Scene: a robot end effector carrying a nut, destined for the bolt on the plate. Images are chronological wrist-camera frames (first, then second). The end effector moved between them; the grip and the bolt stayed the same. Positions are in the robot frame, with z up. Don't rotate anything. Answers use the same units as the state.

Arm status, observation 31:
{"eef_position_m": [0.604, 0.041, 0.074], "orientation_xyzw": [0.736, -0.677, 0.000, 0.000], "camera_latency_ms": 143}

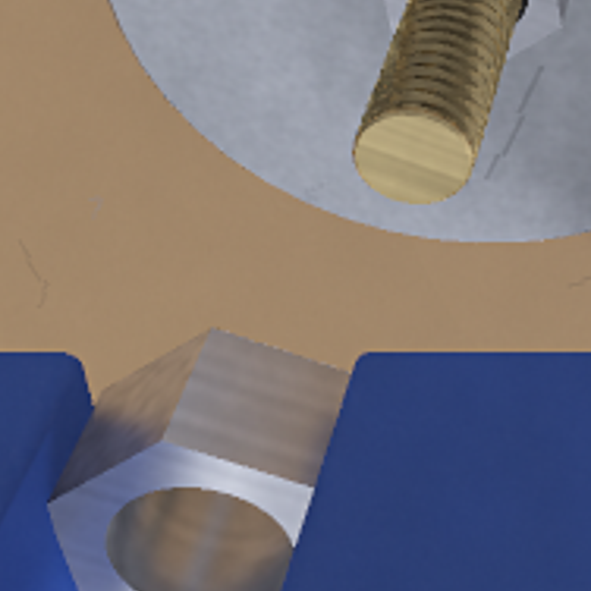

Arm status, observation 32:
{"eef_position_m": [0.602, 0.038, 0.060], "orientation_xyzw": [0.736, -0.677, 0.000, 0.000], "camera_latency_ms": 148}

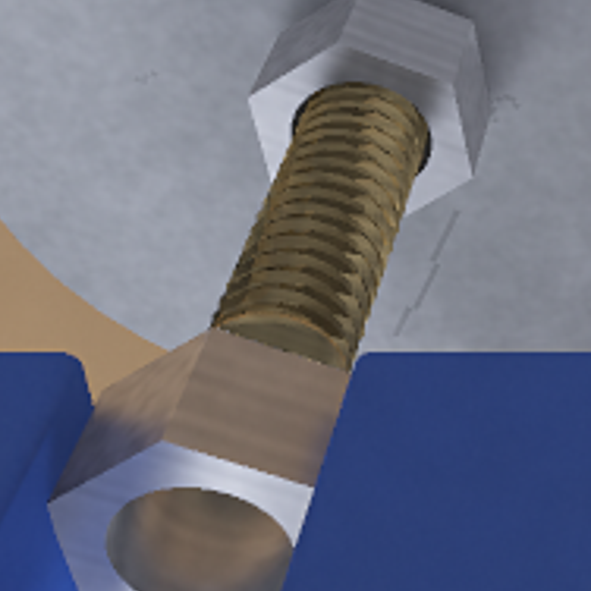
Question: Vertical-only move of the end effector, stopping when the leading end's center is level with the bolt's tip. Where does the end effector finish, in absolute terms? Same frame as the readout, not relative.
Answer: [0.602, 0.038, 0.057]
